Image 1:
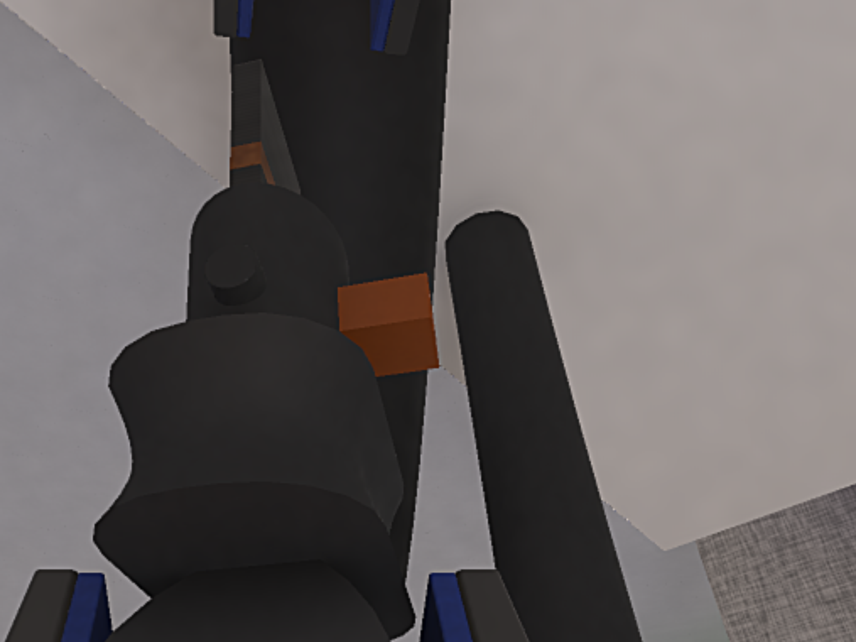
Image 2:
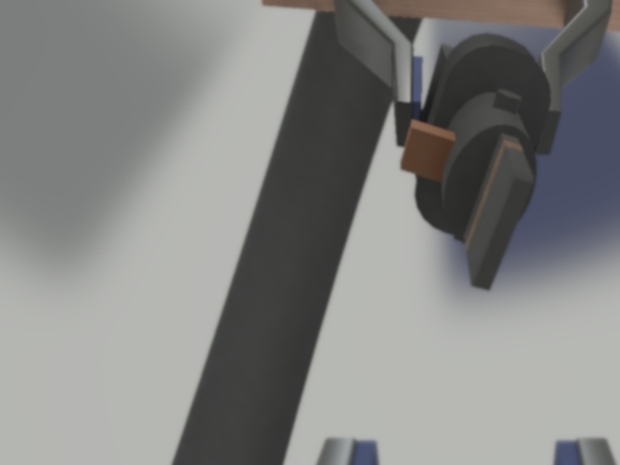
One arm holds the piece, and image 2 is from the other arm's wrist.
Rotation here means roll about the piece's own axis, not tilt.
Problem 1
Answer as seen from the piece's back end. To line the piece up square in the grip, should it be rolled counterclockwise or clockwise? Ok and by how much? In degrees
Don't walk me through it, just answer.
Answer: 14 degrees clockwise
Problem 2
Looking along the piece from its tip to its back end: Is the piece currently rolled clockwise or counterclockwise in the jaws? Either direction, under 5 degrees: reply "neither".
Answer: clockwise
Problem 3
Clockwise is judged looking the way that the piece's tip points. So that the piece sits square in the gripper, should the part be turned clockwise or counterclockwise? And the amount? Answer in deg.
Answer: 14 degrees clockwise
